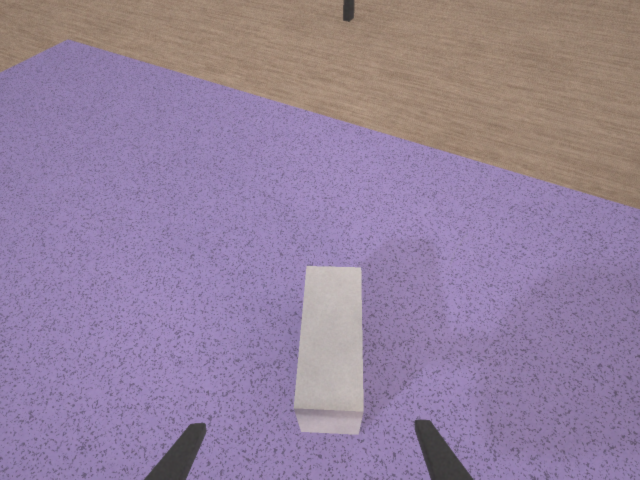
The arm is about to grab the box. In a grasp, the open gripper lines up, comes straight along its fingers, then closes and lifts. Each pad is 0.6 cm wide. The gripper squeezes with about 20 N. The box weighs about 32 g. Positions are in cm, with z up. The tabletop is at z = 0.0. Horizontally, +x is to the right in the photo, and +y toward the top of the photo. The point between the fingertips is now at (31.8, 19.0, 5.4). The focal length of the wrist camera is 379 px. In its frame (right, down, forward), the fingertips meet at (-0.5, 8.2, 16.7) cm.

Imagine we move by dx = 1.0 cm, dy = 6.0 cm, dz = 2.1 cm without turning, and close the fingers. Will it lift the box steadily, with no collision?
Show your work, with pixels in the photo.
Open fingertips: (237, 285) and (422, 281)
Their height above the table: 7.5 cm
Way in: clear.
Between the pads: nothing. They close 3.0 cm to the side of it.
Answer: No.

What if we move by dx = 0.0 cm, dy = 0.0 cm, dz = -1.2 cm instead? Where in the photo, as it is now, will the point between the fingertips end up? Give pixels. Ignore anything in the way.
(311, 432)

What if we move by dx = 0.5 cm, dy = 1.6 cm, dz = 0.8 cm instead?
(320, 383)

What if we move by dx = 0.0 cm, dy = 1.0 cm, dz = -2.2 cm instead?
(312, 415)

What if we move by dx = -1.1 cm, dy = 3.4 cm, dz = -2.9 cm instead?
(293, 372)

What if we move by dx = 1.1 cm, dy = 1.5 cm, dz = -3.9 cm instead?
(334, 413)

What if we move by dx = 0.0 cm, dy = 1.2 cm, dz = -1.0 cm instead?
(311, 404)
